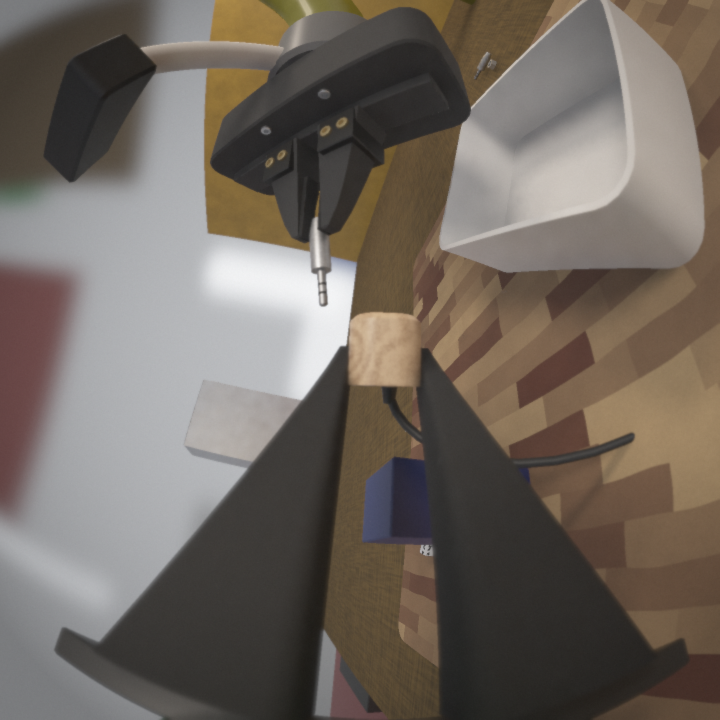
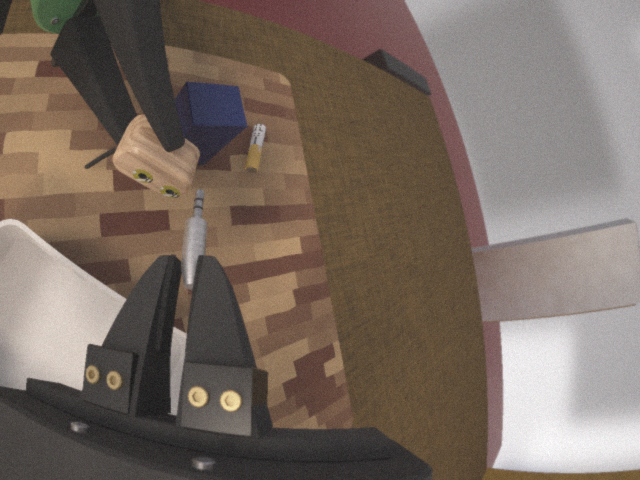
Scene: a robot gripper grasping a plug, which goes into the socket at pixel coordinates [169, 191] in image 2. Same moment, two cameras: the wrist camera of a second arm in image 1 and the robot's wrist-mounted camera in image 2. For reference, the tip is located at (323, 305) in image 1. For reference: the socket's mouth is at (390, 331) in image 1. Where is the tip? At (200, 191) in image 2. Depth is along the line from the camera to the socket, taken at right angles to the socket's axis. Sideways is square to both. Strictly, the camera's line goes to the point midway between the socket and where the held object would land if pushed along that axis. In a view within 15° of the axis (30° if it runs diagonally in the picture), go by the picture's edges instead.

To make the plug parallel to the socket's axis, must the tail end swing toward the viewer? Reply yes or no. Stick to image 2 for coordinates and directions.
No
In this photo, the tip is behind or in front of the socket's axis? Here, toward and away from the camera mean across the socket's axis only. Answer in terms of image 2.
In front
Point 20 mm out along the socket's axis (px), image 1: (391, 278)
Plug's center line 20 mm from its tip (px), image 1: (320, 256)
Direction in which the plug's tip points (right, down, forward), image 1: [0.09, 0.99, -0.12]
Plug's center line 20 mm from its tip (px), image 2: (194, 239)
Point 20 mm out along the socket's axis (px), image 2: (158, 233)
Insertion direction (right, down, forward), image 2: [0.00, -0.90, 0.44]
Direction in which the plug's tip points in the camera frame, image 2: [-0.12, -0.88, 0.47]
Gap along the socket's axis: 0.0091 m
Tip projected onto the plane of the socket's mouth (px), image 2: (205, 171)
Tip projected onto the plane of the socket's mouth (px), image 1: (322, 330)
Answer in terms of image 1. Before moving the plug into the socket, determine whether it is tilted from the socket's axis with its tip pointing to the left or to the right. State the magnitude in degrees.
7 degrees right
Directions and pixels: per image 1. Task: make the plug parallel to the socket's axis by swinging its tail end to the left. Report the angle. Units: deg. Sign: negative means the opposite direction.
-7
